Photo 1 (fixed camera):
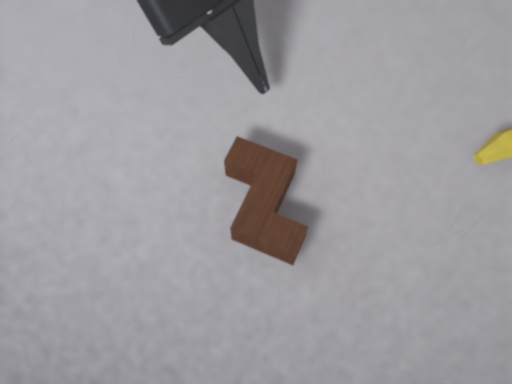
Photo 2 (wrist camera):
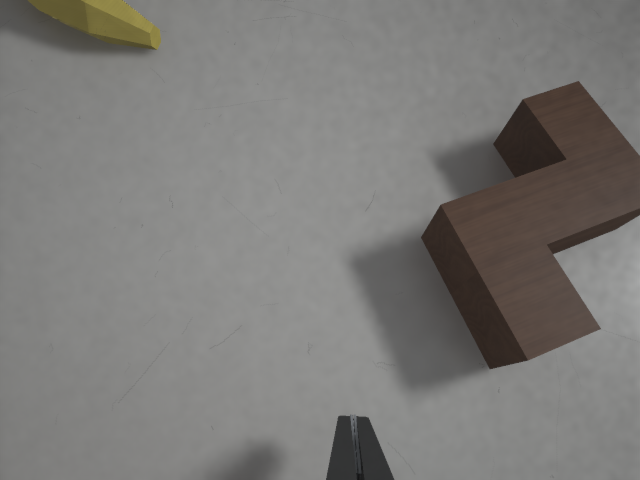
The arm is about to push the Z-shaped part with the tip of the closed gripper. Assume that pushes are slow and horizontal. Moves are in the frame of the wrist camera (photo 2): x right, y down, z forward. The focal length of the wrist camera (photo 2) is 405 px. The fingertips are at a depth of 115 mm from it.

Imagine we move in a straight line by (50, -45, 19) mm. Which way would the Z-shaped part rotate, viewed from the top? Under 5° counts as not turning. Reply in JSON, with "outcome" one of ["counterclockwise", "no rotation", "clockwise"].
{"outcome": "no rotation"}

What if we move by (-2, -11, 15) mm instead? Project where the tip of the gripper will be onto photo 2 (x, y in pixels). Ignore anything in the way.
(343, 367)

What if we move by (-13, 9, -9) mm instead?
(306, 472)

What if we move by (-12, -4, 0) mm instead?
(308, 409)

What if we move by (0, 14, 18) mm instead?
(348, 440)

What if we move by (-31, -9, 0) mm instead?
(241, 391)
